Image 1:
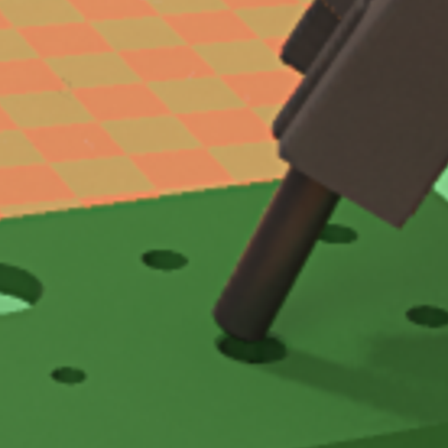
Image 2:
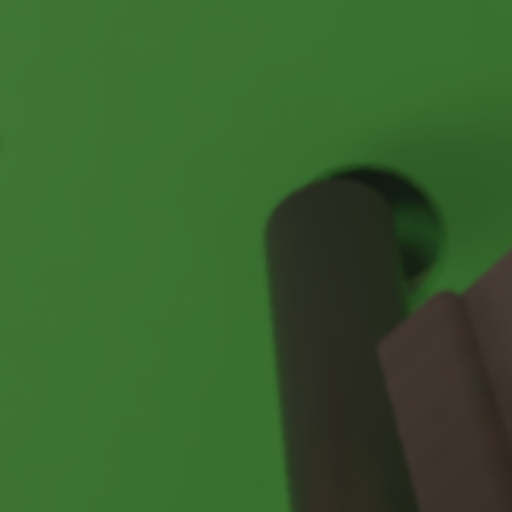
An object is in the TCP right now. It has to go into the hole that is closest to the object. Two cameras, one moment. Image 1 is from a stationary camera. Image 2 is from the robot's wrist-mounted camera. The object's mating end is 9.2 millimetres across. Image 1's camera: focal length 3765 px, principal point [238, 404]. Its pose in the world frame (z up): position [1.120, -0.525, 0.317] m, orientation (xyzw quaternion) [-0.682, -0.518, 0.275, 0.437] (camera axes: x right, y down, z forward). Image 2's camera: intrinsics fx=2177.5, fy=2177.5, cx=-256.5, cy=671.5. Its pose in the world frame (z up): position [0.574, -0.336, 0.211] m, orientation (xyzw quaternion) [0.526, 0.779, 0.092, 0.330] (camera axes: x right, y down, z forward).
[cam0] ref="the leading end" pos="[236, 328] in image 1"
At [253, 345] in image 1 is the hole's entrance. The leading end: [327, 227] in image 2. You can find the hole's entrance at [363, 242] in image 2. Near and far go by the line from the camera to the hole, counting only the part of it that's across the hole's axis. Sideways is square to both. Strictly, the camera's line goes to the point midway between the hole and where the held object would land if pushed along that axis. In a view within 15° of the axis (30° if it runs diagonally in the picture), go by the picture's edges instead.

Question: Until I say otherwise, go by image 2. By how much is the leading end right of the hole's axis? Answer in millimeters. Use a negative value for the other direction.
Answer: -2.8
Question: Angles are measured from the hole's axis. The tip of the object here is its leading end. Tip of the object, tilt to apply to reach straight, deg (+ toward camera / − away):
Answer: -5°
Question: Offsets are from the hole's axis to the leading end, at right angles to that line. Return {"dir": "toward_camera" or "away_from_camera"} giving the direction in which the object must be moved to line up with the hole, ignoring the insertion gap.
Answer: {"dir": "away_from_camera"}
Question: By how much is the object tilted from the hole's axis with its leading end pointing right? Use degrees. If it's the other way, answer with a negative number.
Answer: -21
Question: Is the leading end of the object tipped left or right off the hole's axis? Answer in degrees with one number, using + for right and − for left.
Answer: -21
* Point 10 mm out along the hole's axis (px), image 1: [258, 287]
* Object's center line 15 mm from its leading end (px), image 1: [278, 249]
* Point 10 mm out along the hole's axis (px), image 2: [334, 291]
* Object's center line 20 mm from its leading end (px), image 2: [350, 394]
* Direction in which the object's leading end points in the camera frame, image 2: [0.12, -0.70, 0.71]
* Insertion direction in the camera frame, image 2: [0.42, -0.49, 0.77]
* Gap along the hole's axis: 2.6 mm
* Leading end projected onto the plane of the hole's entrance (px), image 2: [335, 215]
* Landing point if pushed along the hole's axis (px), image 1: [234, 343]
